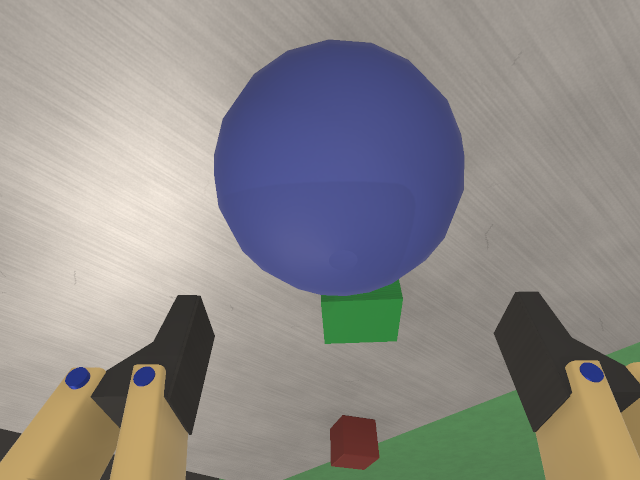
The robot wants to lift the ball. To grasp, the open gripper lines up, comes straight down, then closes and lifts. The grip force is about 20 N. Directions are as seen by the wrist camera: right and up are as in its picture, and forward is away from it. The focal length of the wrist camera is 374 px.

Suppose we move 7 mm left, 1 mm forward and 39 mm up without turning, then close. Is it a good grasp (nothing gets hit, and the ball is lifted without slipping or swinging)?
Yes.

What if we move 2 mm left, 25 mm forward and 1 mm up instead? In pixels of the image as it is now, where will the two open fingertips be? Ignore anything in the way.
(222, 299) and (462, 296)

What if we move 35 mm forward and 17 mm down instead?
(235, 342) and (459, 339)

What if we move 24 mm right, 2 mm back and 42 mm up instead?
(290, 175) and (590, 171)

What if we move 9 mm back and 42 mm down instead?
(198, 477) and (519, 475)

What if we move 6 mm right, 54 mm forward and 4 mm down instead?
(258, 300) and (457, 298)

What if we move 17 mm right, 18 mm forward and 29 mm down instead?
(273, 390) and (528, 388)
